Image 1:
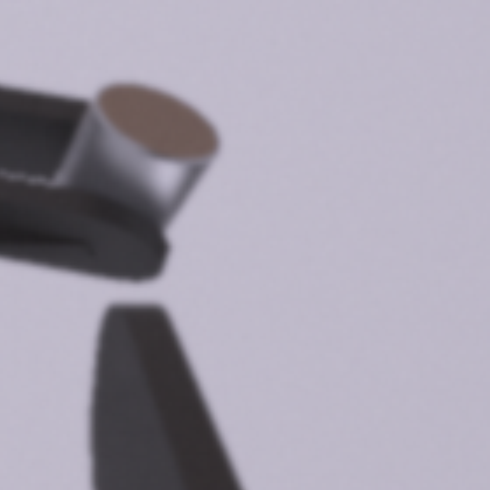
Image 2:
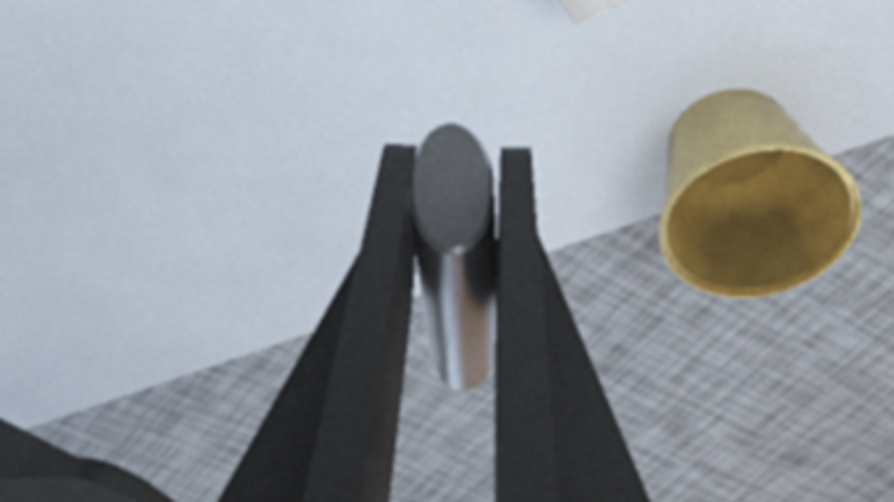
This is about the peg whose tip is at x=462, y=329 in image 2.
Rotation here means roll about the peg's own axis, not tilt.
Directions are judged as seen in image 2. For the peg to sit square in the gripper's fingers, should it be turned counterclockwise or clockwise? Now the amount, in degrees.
clockwise, 4°

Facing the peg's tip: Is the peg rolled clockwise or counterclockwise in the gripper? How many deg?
clockwise, 4°

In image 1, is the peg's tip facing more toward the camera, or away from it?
toward
